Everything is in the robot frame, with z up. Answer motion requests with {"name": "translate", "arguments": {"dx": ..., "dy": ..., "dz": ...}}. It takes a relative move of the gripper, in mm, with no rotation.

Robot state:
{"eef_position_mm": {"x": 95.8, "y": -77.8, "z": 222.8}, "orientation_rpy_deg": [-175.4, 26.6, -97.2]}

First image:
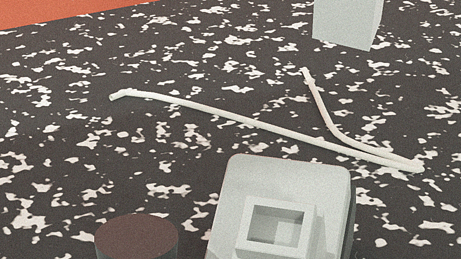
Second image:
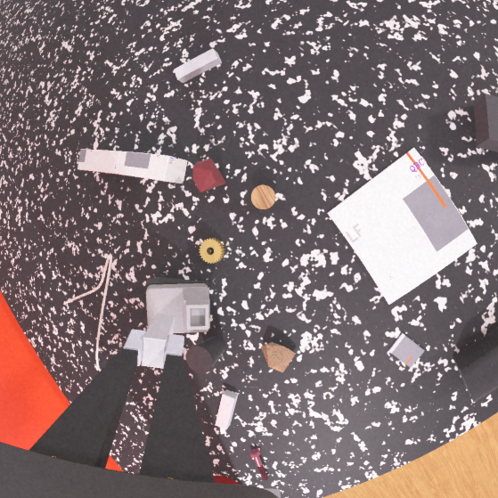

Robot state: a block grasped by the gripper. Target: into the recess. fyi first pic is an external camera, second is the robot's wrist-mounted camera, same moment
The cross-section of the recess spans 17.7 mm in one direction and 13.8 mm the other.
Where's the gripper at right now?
{"x": 95.8, "y": -77.8, "z": 222.8}

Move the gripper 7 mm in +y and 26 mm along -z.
{"name": "translate", "arguments": {"dx": 0.0, "dy": 7.0, "dz": -26.0}}
